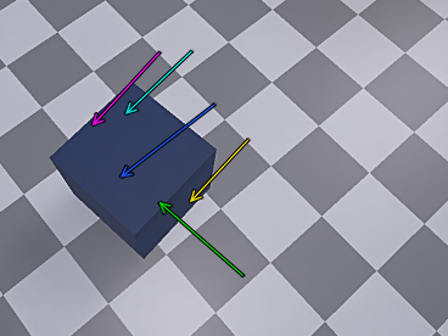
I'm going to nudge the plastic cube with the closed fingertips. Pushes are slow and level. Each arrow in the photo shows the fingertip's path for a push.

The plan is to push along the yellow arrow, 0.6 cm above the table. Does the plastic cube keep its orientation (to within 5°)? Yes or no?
No
